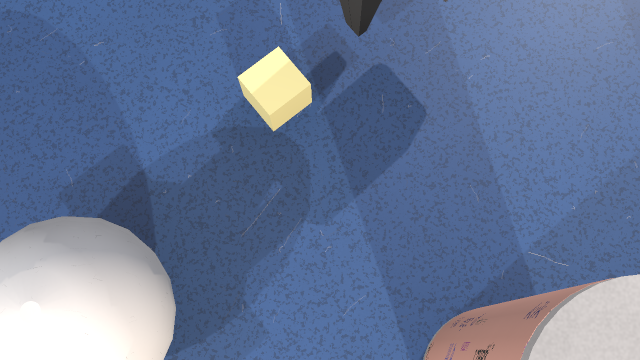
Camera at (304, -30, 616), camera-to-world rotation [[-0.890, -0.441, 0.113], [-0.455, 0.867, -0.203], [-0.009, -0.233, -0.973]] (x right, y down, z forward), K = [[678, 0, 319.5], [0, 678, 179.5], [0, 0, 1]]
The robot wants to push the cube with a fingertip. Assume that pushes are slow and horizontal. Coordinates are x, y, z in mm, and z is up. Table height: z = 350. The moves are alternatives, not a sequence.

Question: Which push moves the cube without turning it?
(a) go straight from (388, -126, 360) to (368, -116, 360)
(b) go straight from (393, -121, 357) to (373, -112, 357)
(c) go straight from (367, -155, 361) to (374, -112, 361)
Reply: (b)
